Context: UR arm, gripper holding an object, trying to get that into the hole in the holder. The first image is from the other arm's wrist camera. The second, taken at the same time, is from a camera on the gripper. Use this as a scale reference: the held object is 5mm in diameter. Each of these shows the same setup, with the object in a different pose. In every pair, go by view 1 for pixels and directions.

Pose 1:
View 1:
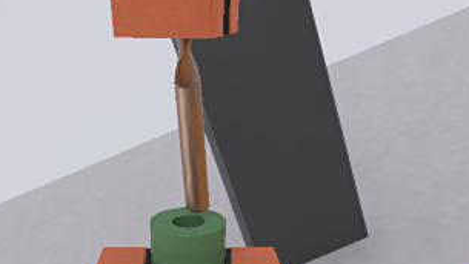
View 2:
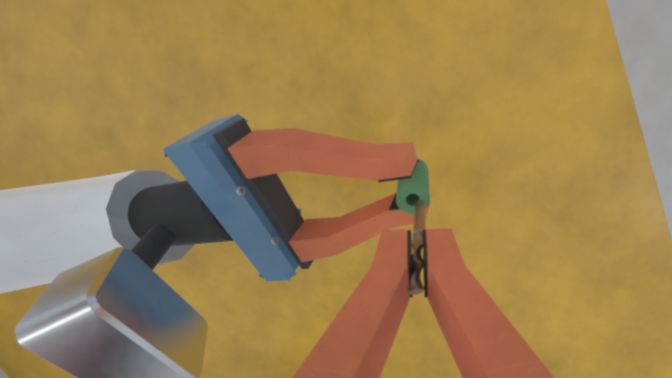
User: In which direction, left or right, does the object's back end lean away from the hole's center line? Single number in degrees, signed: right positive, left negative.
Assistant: -5
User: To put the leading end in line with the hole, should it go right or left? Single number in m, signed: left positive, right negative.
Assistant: 0.0020
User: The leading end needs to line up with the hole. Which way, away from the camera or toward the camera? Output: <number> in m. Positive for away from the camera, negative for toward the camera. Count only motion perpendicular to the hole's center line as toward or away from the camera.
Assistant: -0.0030

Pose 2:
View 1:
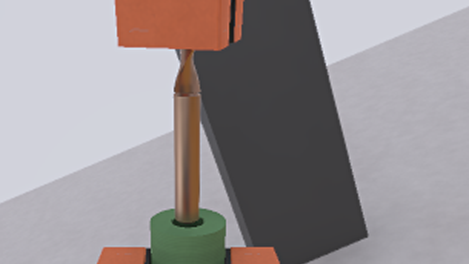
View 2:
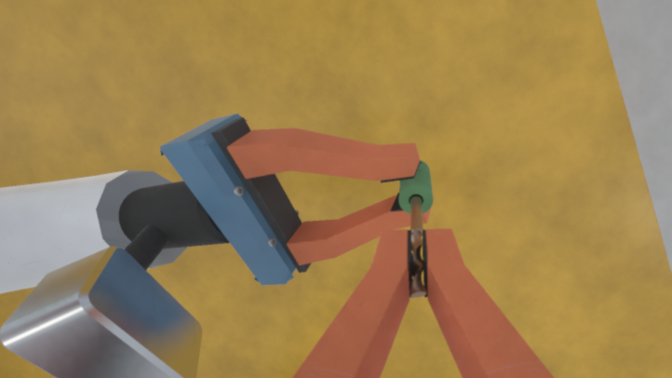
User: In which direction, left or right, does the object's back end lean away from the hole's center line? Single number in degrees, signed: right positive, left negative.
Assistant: 0
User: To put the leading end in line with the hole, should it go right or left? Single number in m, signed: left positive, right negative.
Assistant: -0.0002
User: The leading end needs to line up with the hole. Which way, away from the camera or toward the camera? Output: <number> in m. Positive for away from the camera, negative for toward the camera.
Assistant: -0.0001

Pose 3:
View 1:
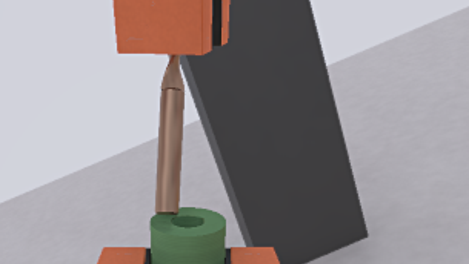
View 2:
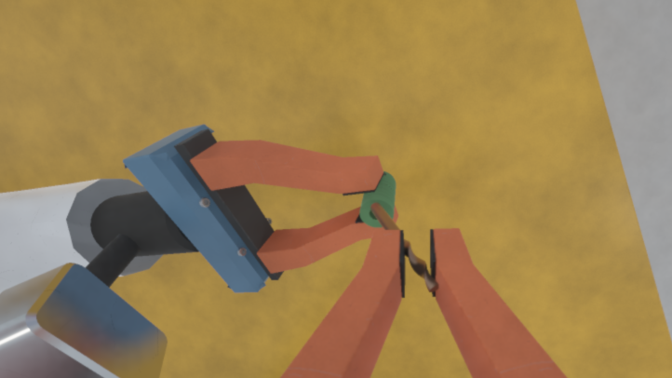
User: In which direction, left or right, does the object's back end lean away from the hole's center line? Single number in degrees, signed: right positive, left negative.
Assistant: 3
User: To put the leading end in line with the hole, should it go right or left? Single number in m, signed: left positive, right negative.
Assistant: -0.0043
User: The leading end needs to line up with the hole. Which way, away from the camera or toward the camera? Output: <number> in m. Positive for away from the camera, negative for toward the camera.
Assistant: -0.0010

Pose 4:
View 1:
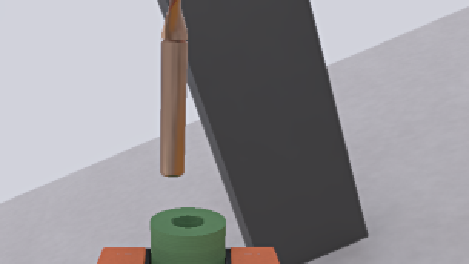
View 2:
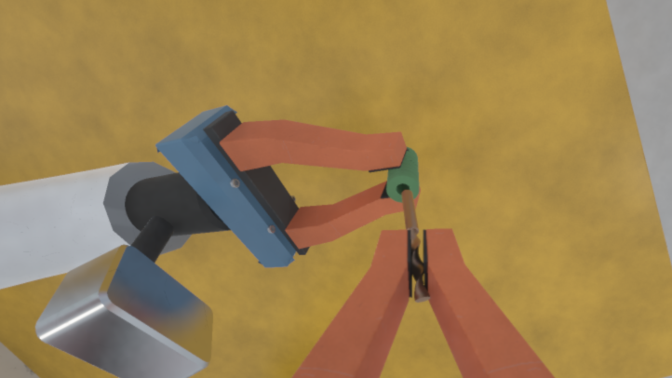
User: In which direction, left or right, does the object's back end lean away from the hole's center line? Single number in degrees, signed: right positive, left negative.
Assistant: 2
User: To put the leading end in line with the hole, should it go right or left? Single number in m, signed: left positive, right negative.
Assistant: -0.0032
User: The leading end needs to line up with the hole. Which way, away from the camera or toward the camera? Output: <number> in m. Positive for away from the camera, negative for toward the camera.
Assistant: -0.0030
